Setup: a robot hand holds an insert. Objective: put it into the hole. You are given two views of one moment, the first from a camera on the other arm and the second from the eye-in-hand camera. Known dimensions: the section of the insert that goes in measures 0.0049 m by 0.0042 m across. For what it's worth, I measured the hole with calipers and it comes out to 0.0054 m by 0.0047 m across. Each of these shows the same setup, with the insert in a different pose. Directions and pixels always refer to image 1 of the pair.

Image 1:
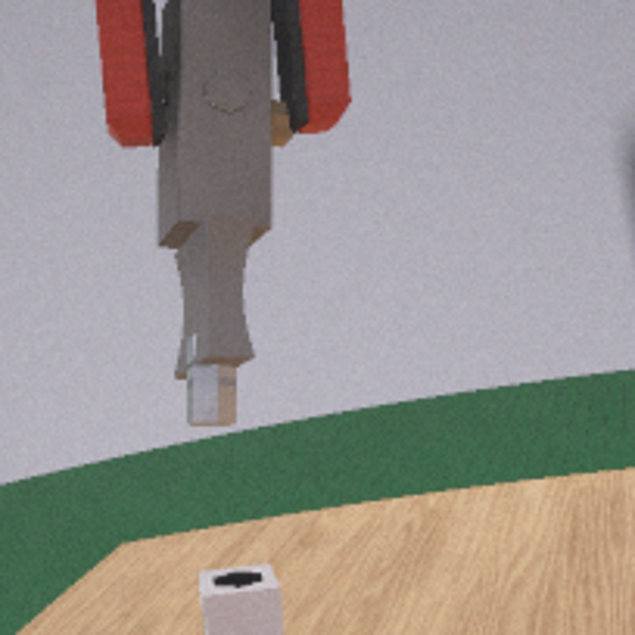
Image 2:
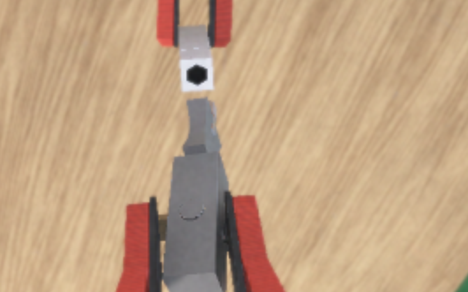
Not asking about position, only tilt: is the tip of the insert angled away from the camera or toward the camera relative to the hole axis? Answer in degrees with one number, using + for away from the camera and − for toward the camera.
-16

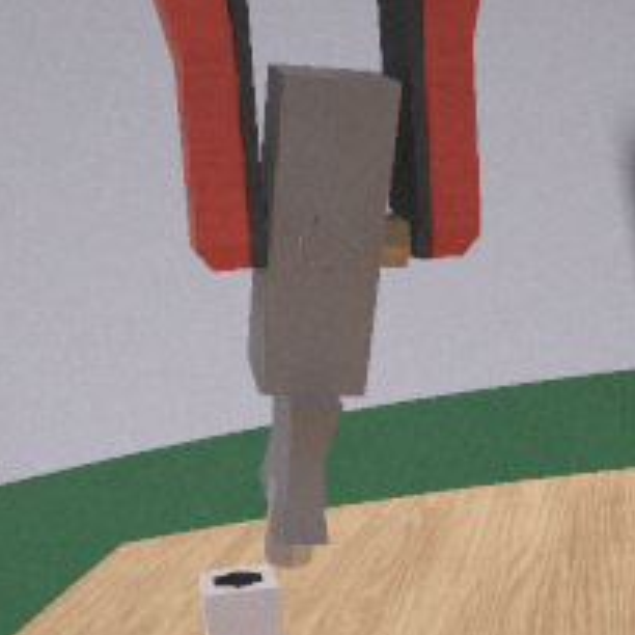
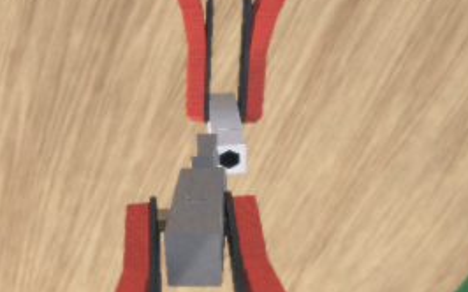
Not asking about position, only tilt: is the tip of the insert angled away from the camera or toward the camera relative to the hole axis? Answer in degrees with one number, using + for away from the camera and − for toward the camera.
14
